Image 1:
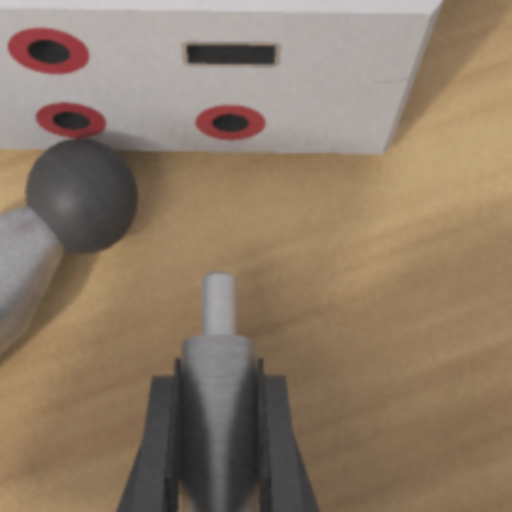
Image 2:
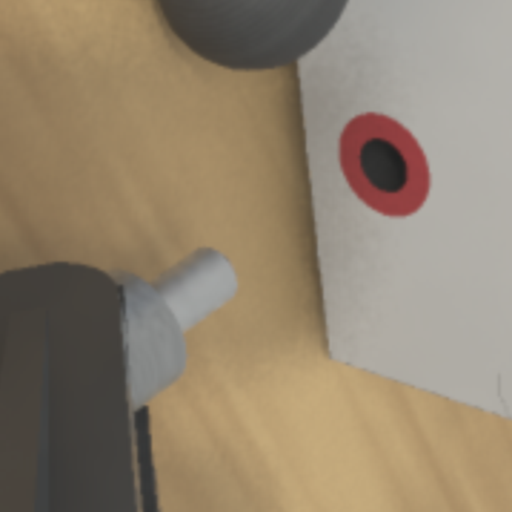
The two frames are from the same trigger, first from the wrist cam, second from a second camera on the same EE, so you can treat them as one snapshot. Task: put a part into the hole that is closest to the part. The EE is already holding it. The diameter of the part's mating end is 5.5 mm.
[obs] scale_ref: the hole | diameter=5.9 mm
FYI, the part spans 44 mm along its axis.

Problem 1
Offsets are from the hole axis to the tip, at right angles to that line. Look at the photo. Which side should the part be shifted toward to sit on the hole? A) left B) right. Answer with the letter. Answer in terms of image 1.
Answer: B
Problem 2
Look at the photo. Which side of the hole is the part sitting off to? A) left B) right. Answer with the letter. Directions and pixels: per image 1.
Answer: A
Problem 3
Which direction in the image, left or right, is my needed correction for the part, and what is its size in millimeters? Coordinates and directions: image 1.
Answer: Right, 1.4 mm
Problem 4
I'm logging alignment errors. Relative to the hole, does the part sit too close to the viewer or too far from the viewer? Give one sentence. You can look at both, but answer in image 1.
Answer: It sits too close to the viewer.
